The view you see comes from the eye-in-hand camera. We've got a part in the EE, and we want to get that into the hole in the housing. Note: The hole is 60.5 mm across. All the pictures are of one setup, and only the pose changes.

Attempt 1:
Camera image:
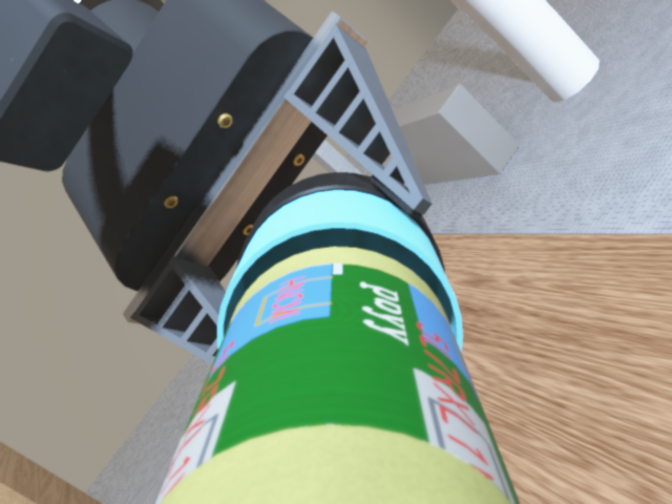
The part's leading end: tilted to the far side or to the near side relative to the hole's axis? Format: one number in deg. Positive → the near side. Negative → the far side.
0.0
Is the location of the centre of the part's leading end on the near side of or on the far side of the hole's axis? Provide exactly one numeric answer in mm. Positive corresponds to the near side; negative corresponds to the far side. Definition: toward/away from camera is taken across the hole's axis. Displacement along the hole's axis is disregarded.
0
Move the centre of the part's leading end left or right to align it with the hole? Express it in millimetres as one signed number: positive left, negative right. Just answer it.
0
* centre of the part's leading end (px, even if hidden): x=339, y=351
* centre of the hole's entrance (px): x=339, y=340

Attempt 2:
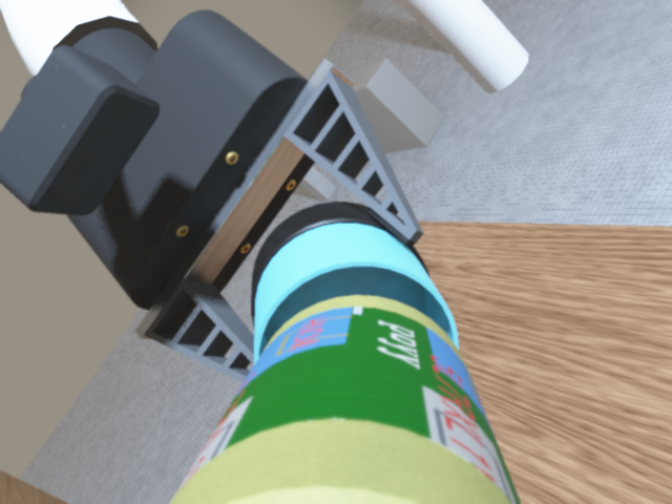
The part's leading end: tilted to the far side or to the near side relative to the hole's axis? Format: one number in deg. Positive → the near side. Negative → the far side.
-13.4
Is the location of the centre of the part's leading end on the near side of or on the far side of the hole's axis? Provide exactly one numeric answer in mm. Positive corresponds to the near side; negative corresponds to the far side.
8
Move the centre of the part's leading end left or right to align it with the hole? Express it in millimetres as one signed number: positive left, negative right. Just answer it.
-2
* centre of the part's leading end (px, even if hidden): x=361, y=401
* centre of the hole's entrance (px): x=357, y=357

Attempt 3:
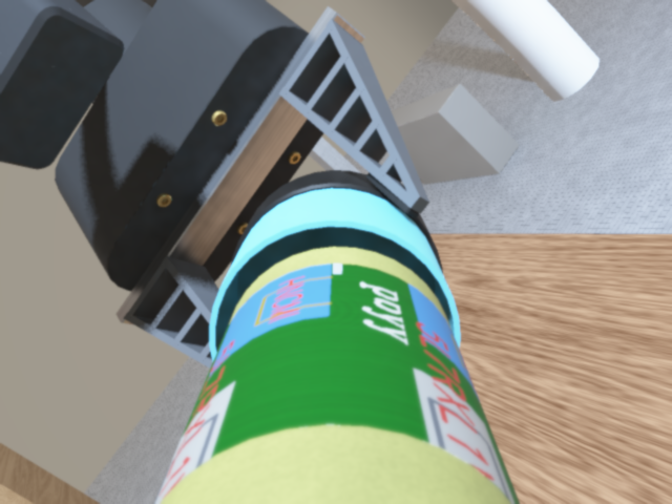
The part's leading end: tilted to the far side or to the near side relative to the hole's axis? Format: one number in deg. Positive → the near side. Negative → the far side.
0.0
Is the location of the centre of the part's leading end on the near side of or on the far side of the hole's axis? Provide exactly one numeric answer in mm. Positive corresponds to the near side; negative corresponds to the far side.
-1
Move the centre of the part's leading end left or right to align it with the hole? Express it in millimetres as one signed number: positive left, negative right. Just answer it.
1
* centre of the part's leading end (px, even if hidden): x=339, y=351
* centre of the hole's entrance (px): x=334, y=342

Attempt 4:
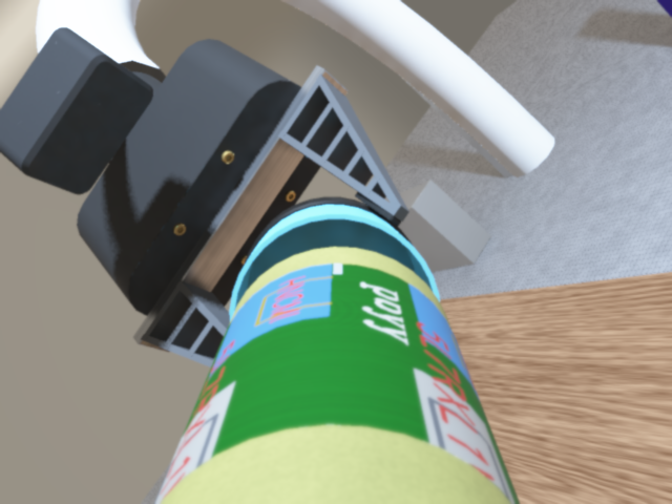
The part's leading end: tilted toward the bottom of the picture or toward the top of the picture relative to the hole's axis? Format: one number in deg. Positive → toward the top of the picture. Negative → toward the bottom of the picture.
8.9
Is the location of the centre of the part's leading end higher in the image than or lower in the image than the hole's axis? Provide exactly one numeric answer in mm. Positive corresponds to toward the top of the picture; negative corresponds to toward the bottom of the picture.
0
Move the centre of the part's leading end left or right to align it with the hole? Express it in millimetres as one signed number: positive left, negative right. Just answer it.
0
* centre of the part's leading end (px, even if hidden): x=339, y=351
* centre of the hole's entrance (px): x=335, y=319

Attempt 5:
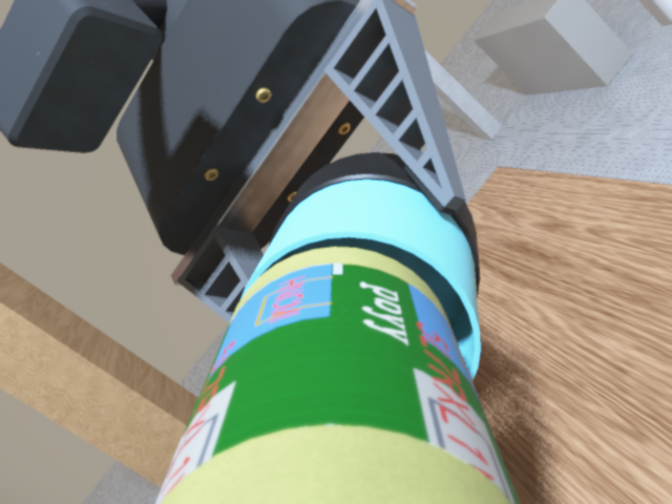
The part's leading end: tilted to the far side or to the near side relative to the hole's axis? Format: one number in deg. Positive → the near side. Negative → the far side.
-9.8
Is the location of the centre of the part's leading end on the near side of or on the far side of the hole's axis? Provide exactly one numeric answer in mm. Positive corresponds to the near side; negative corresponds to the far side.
1
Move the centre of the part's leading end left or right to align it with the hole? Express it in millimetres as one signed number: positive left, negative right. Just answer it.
-3
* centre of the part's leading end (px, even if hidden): x=339, y=351
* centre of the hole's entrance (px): x=354, y=344
